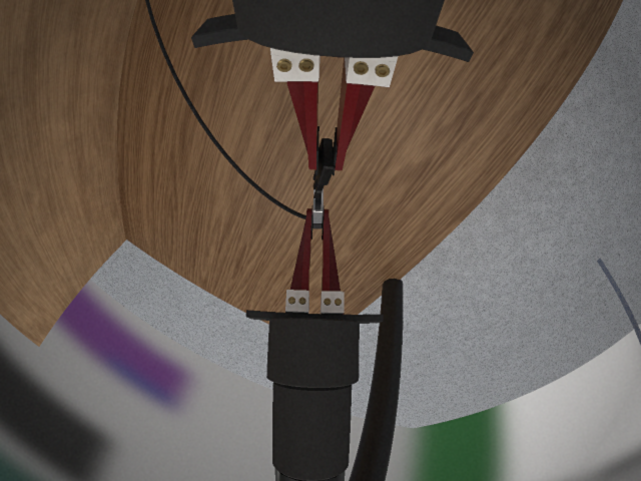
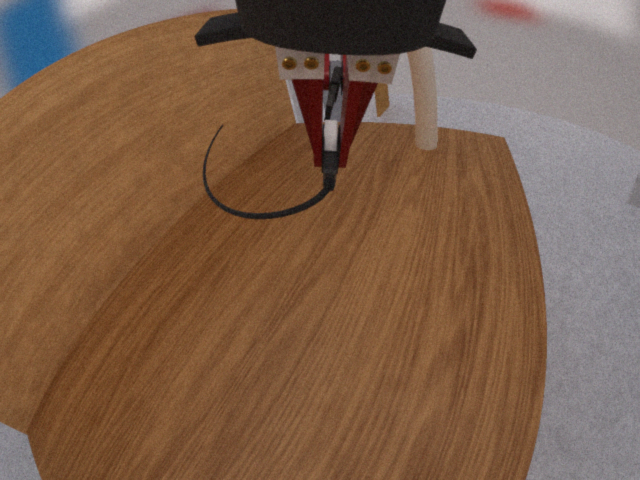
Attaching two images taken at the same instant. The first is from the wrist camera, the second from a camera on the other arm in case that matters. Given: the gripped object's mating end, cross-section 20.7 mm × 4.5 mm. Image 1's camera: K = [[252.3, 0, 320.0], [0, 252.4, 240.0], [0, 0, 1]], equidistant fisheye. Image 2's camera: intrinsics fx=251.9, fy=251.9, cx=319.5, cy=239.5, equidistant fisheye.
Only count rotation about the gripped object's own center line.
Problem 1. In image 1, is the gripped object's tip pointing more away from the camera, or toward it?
away

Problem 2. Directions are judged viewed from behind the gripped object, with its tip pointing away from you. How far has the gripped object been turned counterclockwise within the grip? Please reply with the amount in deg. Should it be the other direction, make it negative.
4
